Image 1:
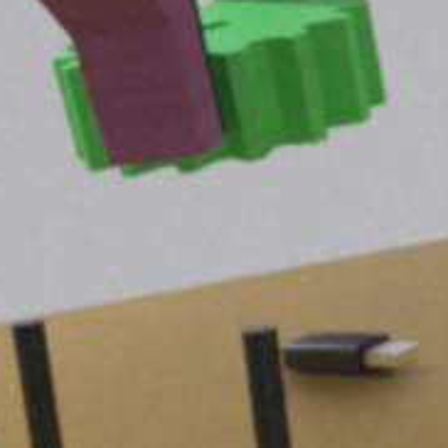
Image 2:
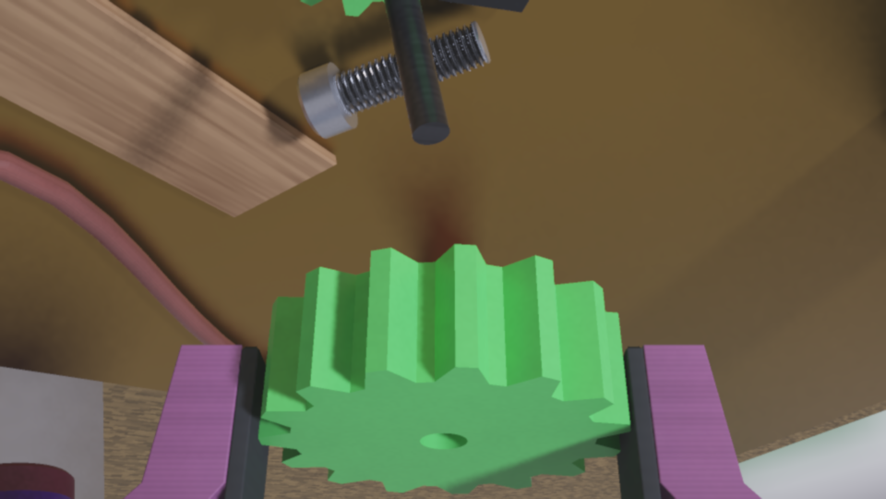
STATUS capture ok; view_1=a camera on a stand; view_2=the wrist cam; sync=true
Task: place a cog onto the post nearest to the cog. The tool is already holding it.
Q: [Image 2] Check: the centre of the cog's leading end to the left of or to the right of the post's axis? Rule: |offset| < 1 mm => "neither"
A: Left
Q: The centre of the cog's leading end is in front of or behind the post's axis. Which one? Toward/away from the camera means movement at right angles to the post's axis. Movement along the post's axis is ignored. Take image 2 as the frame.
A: Behind
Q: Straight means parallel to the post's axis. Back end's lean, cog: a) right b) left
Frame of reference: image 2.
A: b
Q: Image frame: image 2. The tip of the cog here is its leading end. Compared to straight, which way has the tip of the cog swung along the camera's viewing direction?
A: Away from the camera
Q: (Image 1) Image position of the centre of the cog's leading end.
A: (233, 126)
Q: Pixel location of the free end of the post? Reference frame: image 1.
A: (259, 328)
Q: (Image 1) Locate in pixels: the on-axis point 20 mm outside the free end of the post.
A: (242, 192)
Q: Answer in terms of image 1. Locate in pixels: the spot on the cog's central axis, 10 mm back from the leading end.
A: (217, 55)
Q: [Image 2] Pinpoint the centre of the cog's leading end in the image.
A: (443, 333)
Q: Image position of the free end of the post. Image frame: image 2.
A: (431, 133)
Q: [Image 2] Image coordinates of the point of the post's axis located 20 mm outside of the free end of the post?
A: (458, 257)
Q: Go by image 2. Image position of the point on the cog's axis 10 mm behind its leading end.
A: (443, 408)
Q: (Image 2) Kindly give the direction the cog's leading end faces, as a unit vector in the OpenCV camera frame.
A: [0.00, -0.86, 0.52]
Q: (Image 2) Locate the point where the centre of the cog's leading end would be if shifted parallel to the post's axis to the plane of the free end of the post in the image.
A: (404, 142)
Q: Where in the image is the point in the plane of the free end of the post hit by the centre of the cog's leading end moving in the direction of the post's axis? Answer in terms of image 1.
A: (259, 334)
